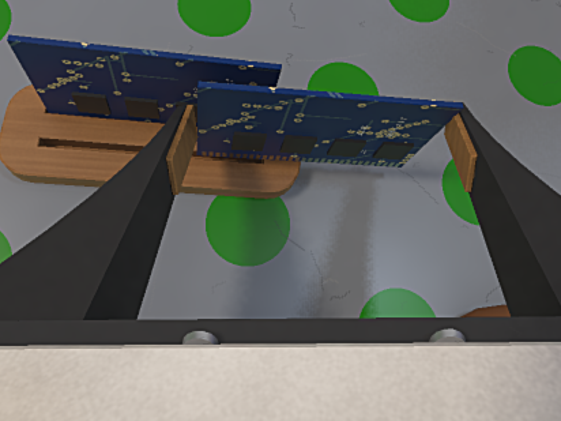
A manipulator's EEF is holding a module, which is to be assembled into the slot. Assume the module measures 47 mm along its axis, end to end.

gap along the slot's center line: 1 mm
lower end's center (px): (302, 159)
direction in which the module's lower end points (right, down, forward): [-0.19, 0.39, 0.90]
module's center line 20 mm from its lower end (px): (314, 136)
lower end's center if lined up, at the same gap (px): (154, 149)
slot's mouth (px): (154, 150)
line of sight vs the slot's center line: 20 degrees
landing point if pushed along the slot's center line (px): (301, 160)
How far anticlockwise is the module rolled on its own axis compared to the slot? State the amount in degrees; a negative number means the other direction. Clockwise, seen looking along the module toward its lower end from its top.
1
